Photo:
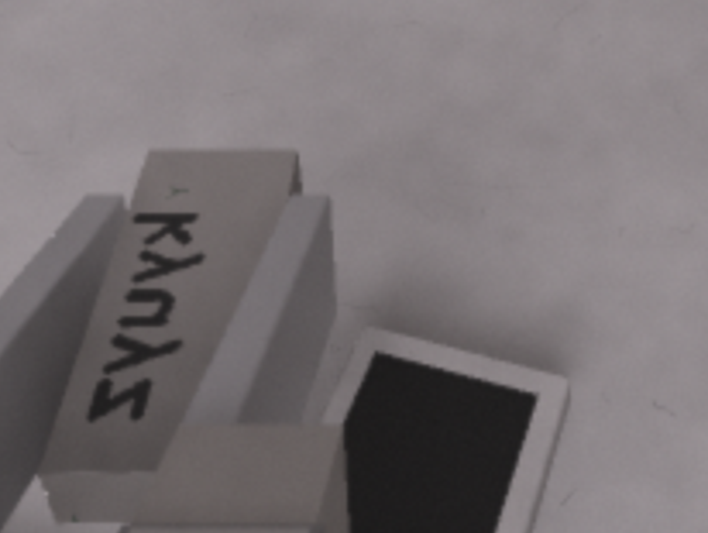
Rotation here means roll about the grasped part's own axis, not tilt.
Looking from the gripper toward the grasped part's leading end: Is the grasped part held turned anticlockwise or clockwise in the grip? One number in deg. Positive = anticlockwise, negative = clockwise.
-3
